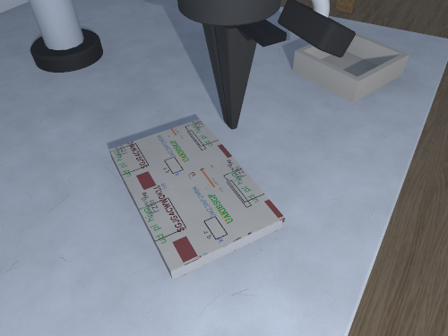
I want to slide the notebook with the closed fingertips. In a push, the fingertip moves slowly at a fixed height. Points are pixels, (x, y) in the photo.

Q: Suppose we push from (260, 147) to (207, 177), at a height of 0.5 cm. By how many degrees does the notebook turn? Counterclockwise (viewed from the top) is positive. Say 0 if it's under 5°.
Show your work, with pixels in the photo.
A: In the photo, it goes mostly left.
The center of mass is at (188, 185).
The push's line passes through the center of mass.
Pushing left, through the center of mass, slides it with almost no turn.
Answer: 0
